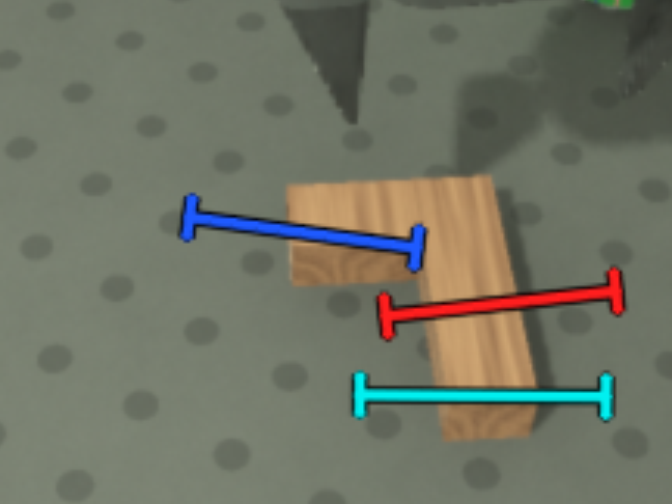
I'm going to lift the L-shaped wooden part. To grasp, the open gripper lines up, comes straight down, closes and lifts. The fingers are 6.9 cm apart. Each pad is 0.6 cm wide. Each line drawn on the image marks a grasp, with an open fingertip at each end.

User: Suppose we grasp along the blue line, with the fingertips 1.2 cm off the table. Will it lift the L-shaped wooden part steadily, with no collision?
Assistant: No
